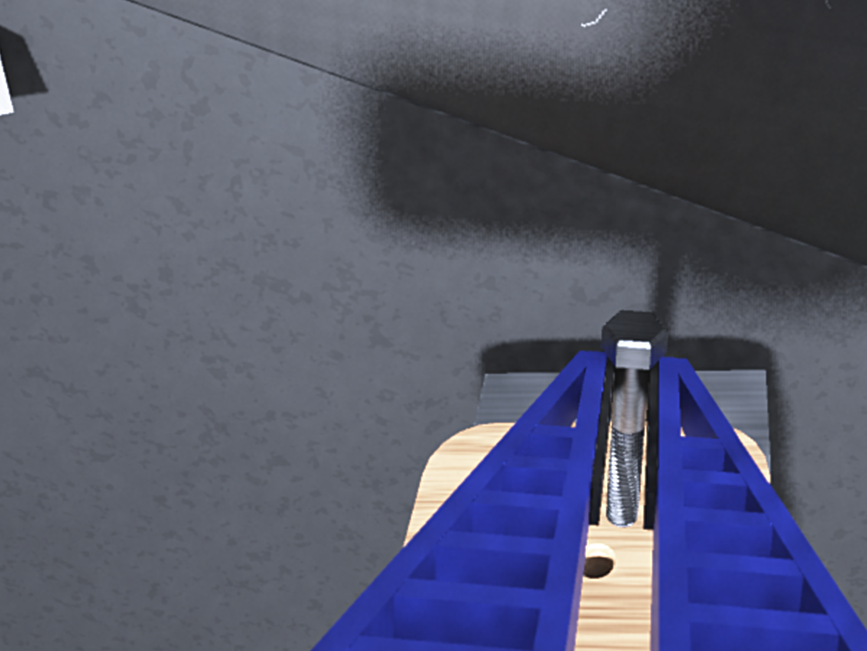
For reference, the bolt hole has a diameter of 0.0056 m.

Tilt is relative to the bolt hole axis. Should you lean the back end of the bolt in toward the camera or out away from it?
toward
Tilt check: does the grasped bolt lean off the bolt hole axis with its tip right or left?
Left
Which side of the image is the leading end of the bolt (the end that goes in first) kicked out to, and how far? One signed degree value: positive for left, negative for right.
9°
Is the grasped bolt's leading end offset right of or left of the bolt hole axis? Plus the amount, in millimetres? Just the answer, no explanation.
Right, 5.0 mm
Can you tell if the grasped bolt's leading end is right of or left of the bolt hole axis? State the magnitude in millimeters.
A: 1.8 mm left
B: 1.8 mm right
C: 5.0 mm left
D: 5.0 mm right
D
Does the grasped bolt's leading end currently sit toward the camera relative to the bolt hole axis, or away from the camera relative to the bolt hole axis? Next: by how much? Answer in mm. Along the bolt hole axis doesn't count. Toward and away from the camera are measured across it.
Toward, 1.1 mm
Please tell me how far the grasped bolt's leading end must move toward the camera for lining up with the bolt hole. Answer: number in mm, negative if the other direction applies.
-1.1
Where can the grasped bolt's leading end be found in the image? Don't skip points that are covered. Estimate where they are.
[621, 515]
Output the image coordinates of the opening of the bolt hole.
[595, 561]
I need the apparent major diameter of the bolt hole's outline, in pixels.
36 px
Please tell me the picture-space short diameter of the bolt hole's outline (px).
30 px
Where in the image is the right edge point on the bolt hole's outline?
[613, 558]
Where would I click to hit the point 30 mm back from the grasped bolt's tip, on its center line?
[632, 360]
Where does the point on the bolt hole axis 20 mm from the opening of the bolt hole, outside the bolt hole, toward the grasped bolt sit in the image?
[581, 477]
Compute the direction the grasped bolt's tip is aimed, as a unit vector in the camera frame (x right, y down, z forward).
[-0.04, 0.87, 0.50]
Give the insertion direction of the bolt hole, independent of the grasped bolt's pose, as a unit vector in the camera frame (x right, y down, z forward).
[0.10, 0.82, 0.57]
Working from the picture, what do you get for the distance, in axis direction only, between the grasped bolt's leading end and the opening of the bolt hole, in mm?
11.2 mm
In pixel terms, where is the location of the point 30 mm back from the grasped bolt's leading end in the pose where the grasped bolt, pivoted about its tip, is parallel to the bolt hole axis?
[601, 374]
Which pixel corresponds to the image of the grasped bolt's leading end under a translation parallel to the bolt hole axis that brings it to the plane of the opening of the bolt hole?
[628, 561]
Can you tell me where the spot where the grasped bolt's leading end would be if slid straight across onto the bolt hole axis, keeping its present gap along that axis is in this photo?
[588, 515]
